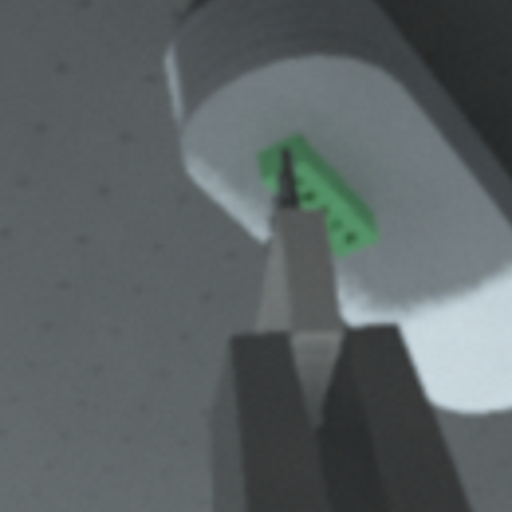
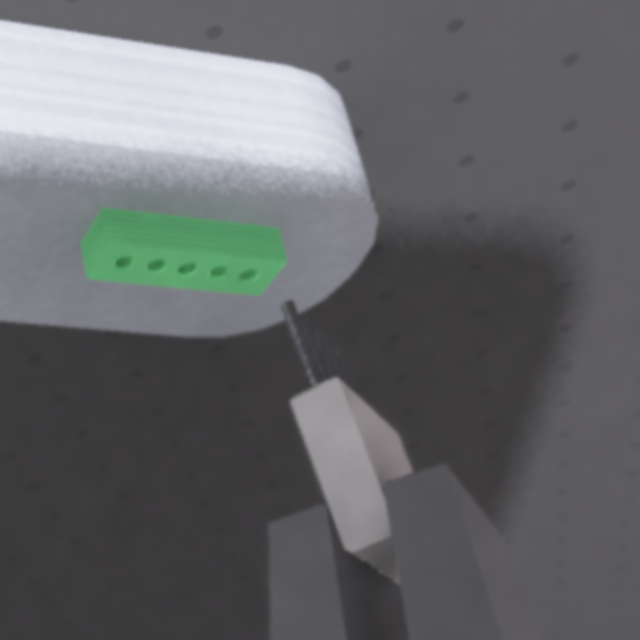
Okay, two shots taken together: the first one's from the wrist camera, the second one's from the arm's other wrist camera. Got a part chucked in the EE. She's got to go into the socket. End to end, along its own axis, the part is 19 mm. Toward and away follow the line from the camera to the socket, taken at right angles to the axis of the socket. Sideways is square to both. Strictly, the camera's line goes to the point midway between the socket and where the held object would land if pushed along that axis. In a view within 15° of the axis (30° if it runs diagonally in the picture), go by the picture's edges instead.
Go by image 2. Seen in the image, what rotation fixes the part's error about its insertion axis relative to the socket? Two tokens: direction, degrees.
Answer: anticlockwise 37
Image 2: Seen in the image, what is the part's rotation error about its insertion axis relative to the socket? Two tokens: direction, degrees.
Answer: clockwise 37
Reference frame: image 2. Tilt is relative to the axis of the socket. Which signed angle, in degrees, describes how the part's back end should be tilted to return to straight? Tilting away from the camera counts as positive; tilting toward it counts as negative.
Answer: -4°
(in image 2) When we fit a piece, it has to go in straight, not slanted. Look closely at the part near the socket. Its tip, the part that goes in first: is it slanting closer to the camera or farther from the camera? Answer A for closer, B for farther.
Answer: A
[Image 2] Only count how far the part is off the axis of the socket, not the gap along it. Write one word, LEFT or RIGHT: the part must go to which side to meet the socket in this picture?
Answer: LEFT
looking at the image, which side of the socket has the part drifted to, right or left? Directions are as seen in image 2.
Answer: right
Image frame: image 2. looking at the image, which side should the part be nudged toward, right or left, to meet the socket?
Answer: left
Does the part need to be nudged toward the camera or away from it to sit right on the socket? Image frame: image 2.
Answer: Toward it
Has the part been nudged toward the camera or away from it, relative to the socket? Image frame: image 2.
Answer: Away from it
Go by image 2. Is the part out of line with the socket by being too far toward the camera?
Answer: No
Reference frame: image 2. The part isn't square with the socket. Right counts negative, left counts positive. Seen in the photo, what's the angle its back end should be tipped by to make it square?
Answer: 5°
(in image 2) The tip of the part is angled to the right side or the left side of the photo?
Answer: It is angled to the left side.
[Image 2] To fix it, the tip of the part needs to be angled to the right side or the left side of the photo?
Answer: It needs to be angled to the right side.
